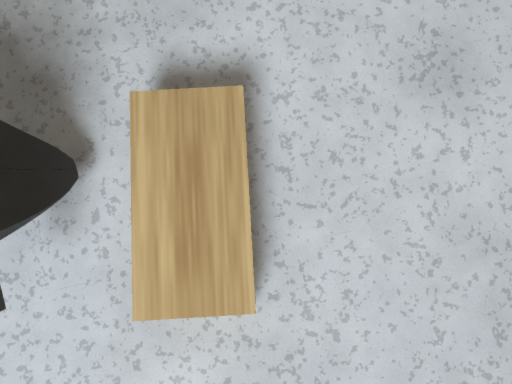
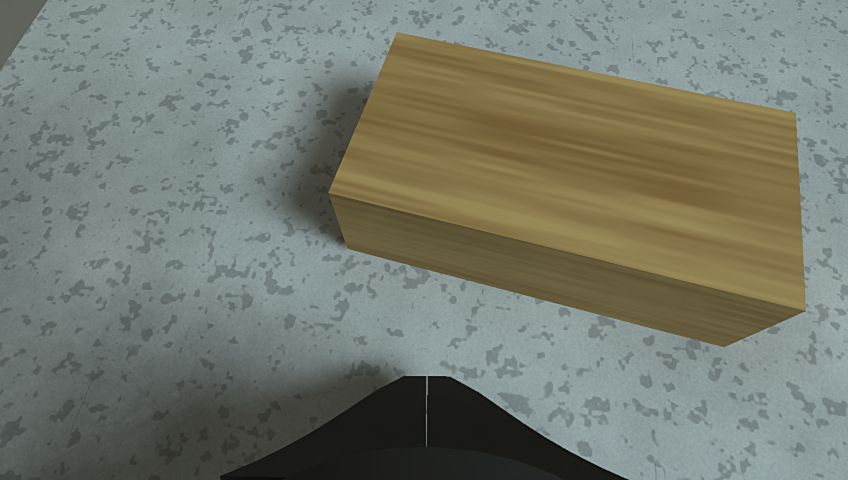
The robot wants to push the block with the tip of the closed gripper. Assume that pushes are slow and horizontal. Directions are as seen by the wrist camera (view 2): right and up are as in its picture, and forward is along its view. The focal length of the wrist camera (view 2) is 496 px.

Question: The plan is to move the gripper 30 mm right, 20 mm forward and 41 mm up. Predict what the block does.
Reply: It slides along with almost no turn.
